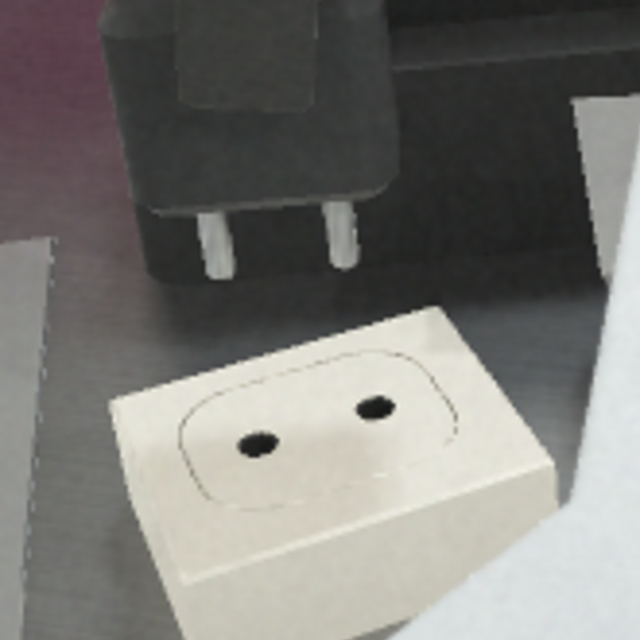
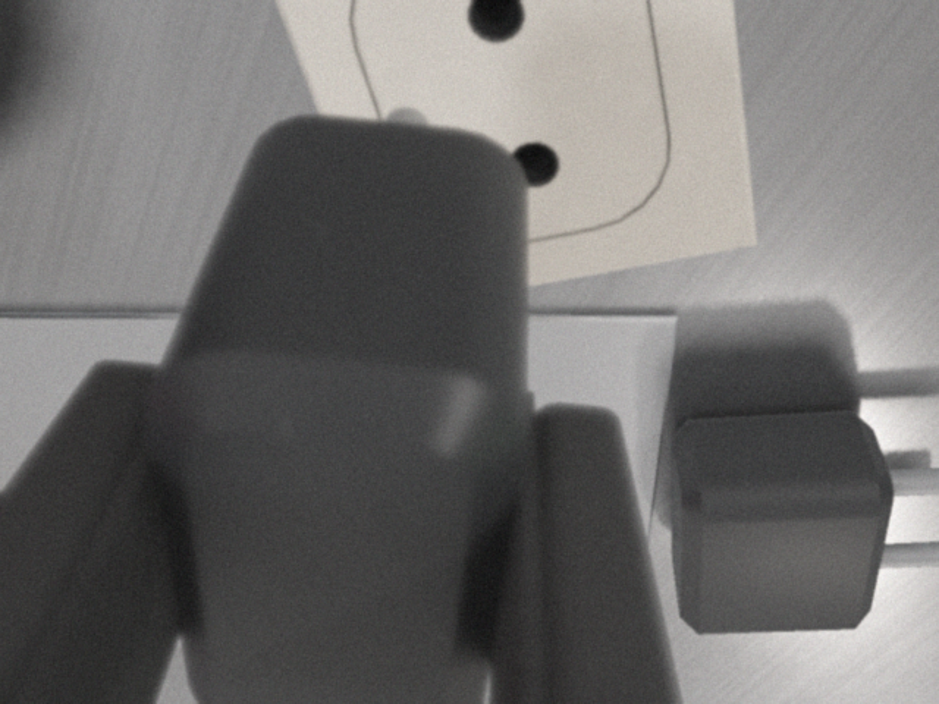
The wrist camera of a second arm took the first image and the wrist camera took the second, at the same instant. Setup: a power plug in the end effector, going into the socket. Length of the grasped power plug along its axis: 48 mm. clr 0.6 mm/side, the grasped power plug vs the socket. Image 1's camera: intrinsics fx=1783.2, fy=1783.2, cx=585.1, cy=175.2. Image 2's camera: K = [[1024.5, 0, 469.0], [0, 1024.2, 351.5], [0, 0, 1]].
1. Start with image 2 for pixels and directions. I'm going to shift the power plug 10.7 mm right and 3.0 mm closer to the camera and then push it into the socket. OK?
Not yet. Roll the power plug 20 deg counterclockwise, as seen from its rear end. Then make that move, and guide it straight in.

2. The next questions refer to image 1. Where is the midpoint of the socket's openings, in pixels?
(317, 426)

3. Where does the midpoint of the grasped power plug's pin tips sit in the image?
(283, 268)

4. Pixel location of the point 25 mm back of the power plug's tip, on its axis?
(262, 124)

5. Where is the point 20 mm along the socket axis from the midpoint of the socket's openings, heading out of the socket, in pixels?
(301, 318)

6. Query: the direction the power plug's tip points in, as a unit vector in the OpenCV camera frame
[0.04, 0.87, 0.49]

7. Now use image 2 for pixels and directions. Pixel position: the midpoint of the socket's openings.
(515, 94)

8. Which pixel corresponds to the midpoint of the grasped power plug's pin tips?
(402, 212)

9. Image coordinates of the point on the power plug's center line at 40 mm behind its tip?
(347, 523)

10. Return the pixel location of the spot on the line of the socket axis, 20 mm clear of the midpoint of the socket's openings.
(513, 184)

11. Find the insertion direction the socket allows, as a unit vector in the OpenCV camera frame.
[0.05, -0.64, 0.76]

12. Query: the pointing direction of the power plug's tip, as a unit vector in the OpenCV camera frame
[0.05, -0.64, 0.76]

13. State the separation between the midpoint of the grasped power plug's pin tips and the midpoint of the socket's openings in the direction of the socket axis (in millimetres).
22.5 mm

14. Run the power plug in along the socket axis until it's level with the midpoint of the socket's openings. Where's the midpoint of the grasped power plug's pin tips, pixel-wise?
(421, 107)

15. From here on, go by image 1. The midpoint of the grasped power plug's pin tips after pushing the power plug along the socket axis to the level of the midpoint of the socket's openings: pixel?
(301, 387)

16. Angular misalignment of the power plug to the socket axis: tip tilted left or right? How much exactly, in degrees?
0 deg
